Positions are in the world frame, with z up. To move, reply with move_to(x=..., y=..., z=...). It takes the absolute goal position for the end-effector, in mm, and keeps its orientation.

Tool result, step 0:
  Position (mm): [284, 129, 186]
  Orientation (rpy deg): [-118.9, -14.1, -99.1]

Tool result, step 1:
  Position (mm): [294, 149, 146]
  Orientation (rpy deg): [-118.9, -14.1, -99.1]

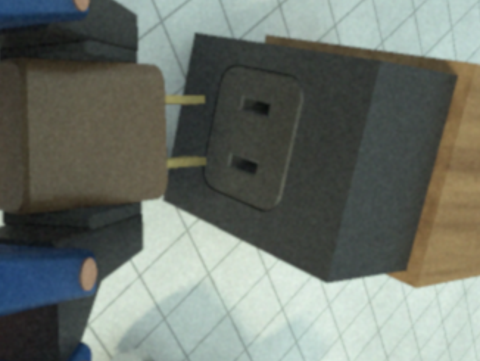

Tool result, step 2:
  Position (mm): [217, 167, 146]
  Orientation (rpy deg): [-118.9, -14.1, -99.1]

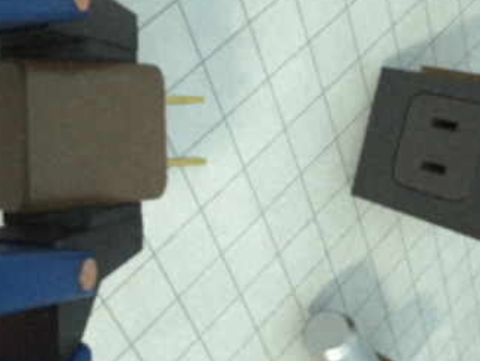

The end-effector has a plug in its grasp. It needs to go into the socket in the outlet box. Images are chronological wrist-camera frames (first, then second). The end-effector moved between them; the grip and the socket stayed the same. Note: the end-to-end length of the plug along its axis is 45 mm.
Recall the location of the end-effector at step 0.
[284, 129, 186]
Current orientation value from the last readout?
[-118.9, -14.1, -99.1]
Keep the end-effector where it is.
move_to(x=217, y=167, z=146)
